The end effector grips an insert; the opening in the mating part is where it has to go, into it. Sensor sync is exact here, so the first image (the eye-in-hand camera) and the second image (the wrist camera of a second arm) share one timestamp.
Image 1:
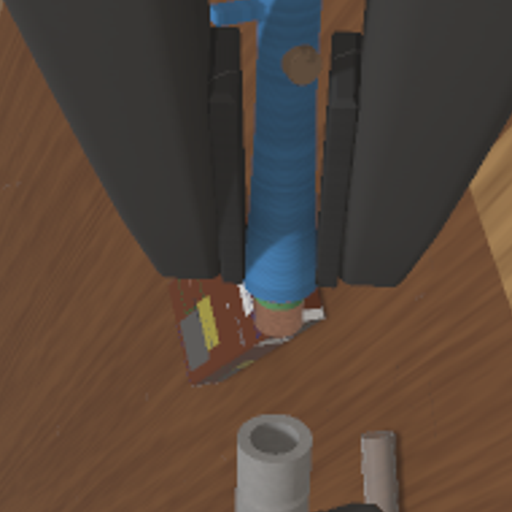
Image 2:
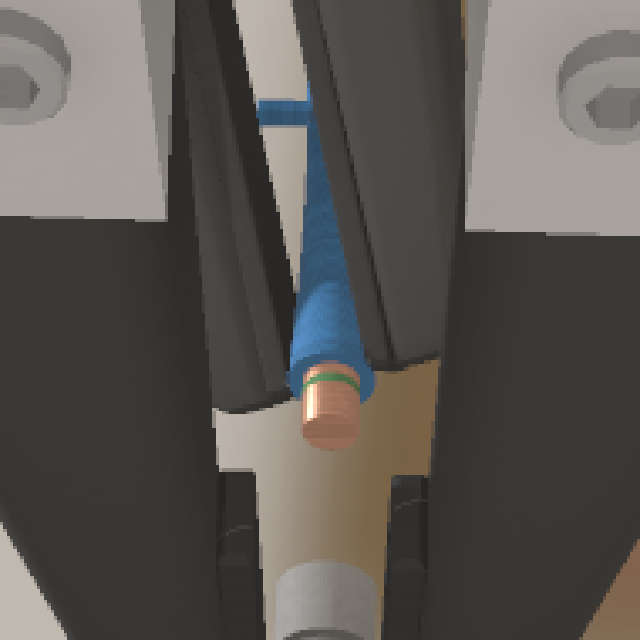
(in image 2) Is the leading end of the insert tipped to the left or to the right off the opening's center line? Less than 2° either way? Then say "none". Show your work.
Leading end at (330, 432)
20 mm back along its center line: (335, 237)
If it were straight, that would be at (335, 237)
The difference has a component of 0.0 px to the left
At about 11.55 px/mm, that's 0.0 / 11.55 = 0.0 mm
Its tail end leans asin(0.0 / 20) = 0° that way
=> none
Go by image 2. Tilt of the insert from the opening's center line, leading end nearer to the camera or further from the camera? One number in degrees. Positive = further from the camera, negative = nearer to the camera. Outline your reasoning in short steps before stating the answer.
Leading end at (330, 432)
20 mm back along its center line: (335, 237)
If it were straight, that would be at (335, 237)
The difference has a component of 0.0 px nearer to the camera
At about 8.61 px/mm, that's 0.0 / 8.61 = 0.0 mm
Its tail end leans asin(0.0 / 20) = 0° that way
=> 0
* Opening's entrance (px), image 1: (274, 438)
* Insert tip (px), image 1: (278, 323)
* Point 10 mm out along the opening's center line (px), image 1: (277, 363)
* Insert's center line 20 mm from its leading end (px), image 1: (284, 143)
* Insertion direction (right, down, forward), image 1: [-0.03, 0.71, 0.70]
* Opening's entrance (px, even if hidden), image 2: (326, 590)
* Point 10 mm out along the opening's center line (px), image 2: (329, 484)
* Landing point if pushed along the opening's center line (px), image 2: (326, 590)
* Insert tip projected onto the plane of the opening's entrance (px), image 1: (274, 438)
